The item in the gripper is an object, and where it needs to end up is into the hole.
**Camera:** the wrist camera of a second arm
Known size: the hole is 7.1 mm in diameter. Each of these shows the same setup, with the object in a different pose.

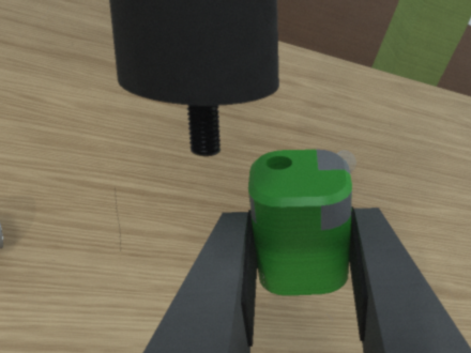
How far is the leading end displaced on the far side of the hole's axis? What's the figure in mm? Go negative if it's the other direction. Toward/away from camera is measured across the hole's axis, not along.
-26
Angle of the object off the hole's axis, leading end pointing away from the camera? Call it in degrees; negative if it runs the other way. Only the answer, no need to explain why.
-6
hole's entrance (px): (279, 162)
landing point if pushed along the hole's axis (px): (219, 227)
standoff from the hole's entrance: 19 mm

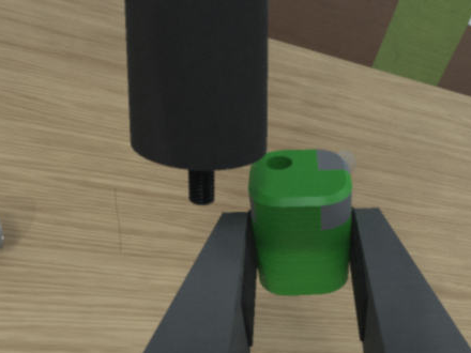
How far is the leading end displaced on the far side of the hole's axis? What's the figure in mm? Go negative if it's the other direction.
-18
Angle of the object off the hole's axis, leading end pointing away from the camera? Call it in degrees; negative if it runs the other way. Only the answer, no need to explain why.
-6
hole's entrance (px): (279, 162)
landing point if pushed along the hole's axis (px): (203, 208)
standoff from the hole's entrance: 2 mm

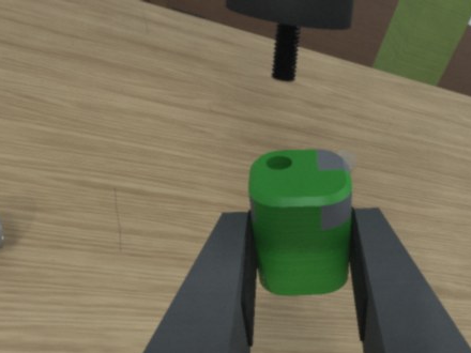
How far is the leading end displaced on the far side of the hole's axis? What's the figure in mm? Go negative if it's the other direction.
2
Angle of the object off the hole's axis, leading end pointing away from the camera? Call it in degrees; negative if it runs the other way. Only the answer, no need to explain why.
-9
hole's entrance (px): (279, 162)
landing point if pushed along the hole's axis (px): (287, 158)
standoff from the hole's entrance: 22 mm

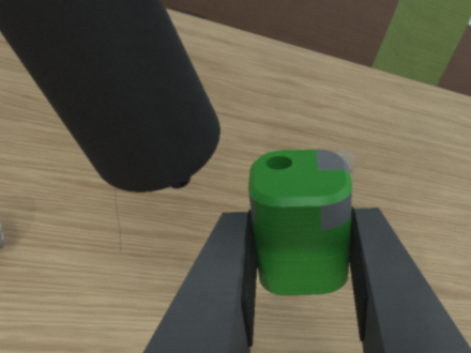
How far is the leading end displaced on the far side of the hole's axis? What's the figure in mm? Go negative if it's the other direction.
-8
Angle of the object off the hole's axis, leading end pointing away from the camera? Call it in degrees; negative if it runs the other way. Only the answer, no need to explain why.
17
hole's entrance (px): (279, 162)
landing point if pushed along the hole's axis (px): (181, 188)
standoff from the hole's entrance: 3 mm

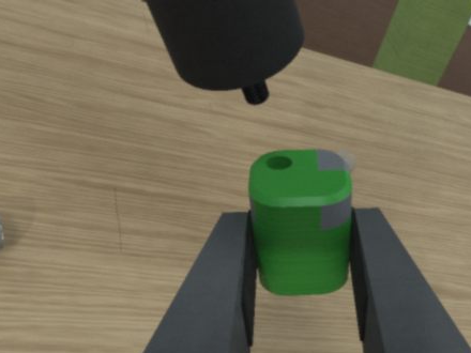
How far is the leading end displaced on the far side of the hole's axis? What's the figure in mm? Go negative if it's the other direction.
-3
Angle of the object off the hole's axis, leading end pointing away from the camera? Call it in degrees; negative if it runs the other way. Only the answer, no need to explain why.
15
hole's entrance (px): (279, 162)
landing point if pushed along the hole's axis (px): (264, 169)
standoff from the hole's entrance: 20 mm

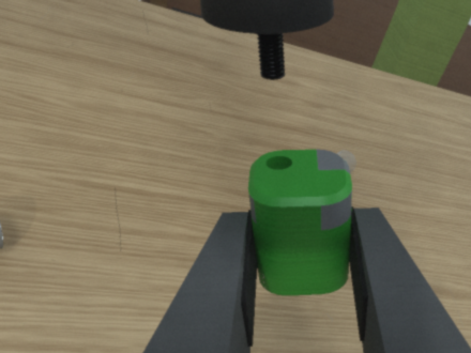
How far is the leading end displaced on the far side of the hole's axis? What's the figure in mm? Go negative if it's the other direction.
0
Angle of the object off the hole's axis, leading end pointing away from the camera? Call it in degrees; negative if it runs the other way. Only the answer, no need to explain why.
0
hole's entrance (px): (279, 162)
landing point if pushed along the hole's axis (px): (279, 162)
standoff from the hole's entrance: 23 mm

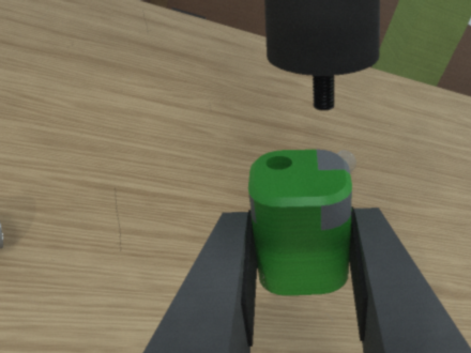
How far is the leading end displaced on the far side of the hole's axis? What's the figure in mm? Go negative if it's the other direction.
11
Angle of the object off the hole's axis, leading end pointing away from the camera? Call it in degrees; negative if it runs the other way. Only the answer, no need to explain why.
-1
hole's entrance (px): (279, 162)
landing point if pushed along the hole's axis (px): (324, 141)
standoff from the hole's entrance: 10 mm

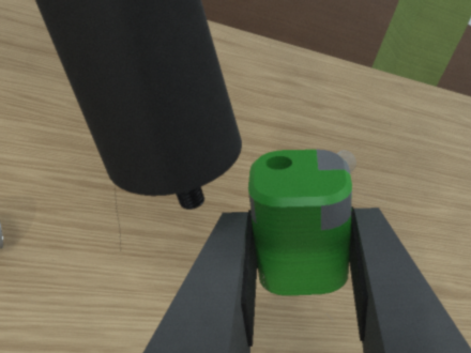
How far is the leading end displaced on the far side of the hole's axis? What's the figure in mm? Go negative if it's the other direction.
-17
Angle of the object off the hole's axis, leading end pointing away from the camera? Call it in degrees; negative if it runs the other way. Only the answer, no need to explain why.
5
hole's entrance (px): (279, 162)
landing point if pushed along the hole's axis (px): (193, 207)
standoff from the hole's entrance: 2 mm
